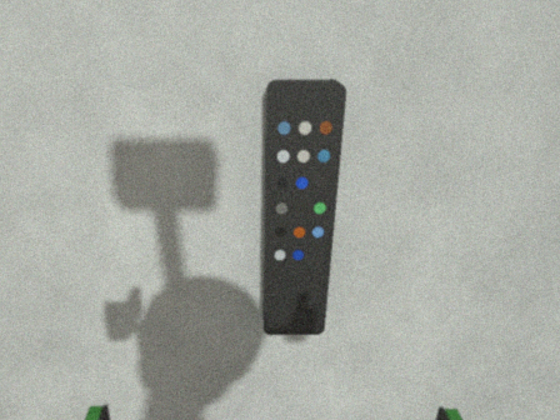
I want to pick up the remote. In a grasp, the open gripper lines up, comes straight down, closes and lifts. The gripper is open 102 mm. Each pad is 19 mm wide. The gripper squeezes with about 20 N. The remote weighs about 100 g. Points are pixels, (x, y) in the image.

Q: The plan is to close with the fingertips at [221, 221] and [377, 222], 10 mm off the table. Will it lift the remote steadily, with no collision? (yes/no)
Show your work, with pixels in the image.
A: Way in: clear.
The fingers overlap it by 8 mm from their tips.
Width at the pads: 43 mm
Once gripped, the pads press on it head-on.
Weight: about 100 g
Center of mass: [298, 221], 1 mm horizontally from the middle of where it's gripped
The pads can hold that.
Answer: yes
